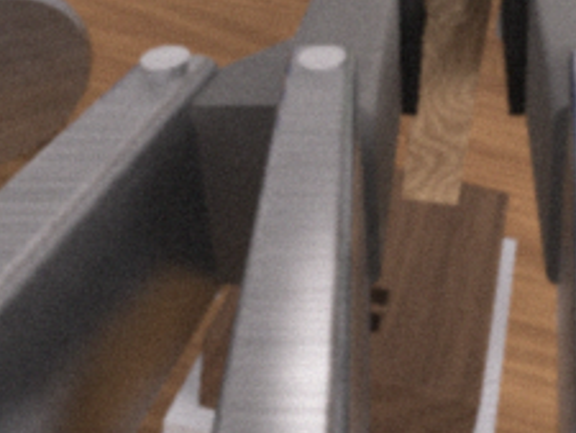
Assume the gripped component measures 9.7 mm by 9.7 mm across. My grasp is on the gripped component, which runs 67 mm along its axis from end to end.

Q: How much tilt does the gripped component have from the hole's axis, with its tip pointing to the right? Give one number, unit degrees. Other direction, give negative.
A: +2

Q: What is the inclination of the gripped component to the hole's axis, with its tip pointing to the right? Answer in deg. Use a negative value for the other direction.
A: +2
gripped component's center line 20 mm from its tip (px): (445, 87)
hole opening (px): (354, 301)
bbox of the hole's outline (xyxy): [318, 274, 388, 330]

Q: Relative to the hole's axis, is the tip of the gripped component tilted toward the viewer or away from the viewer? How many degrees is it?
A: 1 deg away
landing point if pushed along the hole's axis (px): (414, 269)
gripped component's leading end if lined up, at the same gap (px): (368, 211)

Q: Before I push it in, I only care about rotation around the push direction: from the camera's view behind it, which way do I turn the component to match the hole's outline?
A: Clockwise

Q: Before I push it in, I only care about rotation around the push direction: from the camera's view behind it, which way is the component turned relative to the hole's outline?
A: Counterclockwise
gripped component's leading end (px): (430, 184)

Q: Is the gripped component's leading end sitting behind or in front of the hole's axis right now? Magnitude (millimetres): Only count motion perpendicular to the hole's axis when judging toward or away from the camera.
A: 10.3 mm behind

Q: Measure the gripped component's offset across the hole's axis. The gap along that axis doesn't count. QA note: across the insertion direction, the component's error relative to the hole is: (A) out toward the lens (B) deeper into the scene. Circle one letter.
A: B
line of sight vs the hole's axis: 47 deg
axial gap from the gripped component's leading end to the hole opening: 19.3 mm
